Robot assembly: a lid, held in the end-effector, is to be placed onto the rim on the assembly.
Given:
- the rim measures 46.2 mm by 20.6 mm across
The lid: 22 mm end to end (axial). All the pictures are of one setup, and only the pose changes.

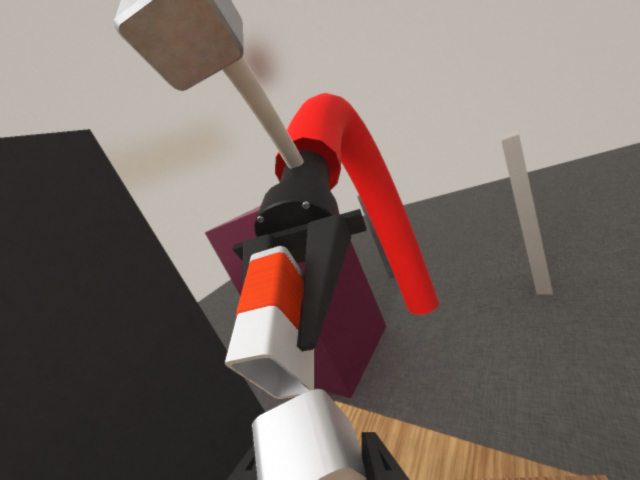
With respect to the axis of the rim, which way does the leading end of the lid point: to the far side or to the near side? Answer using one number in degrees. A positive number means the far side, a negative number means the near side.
7.2

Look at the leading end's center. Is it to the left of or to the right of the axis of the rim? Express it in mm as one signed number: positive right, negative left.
16

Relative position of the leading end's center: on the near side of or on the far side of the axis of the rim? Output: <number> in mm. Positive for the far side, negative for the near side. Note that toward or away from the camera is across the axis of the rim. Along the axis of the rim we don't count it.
2

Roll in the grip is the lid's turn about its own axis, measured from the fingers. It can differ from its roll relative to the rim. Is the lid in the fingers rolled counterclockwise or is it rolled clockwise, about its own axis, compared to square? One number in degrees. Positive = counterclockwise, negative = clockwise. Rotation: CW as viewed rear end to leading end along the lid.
18.6

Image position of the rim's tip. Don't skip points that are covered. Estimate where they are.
(273, 379)

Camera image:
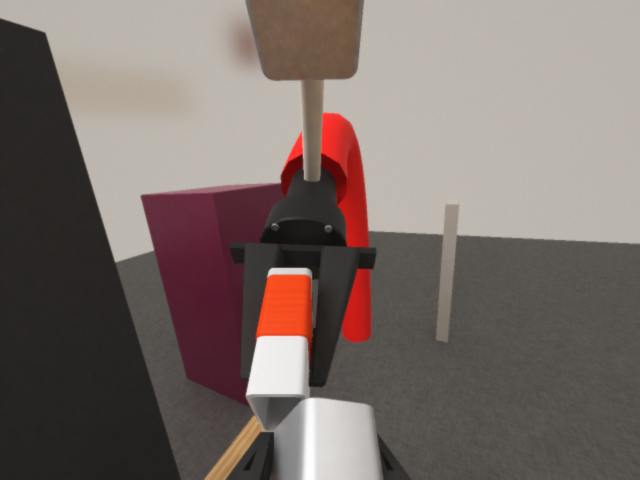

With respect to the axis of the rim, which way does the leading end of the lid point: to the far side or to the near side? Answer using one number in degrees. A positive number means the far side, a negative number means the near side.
0.0

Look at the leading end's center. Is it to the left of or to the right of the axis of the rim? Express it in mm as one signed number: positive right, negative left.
14

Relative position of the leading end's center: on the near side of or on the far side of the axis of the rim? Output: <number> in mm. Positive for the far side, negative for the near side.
1

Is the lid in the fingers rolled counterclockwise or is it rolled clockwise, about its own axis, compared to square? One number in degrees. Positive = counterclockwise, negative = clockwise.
-20.6

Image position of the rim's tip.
(281, 416)
